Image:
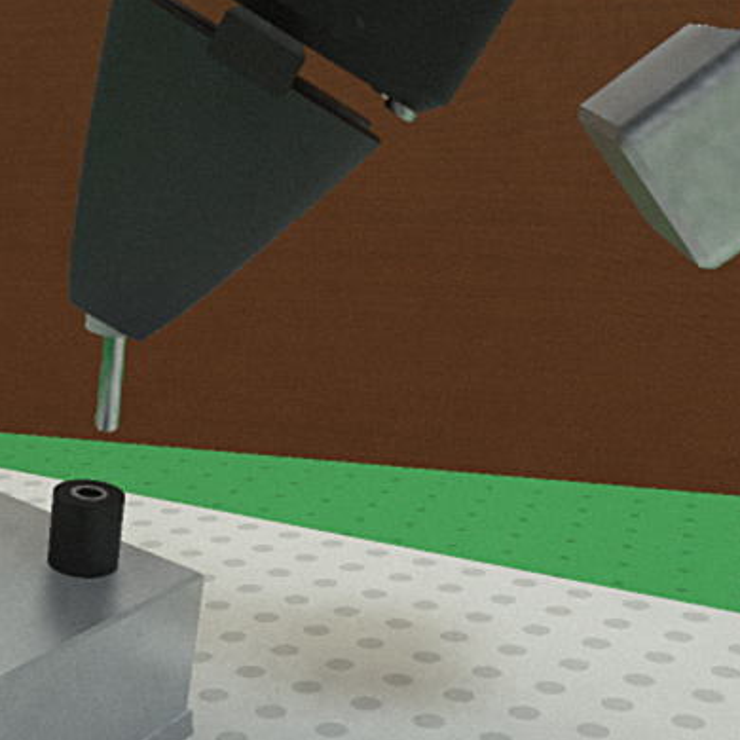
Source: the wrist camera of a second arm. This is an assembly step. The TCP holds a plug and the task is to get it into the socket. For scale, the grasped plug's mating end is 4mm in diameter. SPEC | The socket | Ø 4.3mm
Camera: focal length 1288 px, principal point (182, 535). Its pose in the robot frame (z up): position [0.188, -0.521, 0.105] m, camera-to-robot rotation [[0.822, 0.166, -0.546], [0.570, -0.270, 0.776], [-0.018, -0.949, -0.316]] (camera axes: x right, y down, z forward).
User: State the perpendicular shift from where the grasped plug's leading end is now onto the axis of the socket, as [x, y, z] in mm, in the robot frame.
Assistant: [11.4, -18.7, -1.9]
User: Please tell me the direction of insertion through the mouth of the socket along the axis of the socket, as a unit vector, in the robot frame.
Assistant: [-0.16, 0.00, -0.99]
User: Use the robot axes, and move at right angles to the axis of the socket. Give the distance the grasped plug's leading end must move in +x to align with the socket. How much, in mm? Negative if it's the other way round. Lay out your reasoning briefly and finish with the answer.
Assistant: Move right ≈ -1.8 mm, along [0.79, 0.60, -0.13]
Move away from the camera ≈ -21.9 mm, along [-0.59, 0.80, 0.10]
x: -1.8 × 0.79 + -21.9 × -0.59 = 11.5 mm
Answer: 11.5
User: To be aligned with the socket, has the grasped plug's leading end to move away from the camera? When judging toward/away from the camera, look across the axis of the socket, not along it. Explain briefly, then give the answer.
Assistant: Tip at (106, 428), socket at (89, 492)
Gap along the axis ≈ 3.5 mm
Pushed straight in, it lands at (104, 447)
Its miss has a component of 46.6 px away from the camera
Scale that way ≈ 2.13 px/mm
Offset = 46.6 / 2.13 = 21.9 mm
Answer: No
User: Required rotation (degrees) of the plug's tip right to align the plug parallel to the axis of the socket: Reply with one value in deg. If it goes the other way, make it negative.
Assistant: 0
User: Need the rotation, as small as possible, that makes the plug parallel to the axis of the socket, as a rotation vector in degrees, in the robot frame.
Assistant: [0, 0, 0]
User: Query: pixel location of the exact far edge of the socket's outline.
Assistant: (89, 488)
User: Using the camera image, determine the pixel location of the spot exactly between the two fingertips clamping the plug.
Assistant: (109, 313)
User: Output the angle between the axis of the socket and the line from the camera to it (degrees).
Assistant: 68
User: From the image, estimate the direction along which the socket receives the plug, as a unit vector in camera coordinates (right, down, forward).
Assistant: [-0.11, 0.91, 0.40]
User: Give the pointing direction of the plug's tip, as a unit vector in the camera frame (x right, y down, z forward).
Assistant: [-0.11, 0.91, 0.40]
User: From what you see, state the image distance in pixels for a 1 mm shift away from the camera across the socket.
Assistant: 2.3
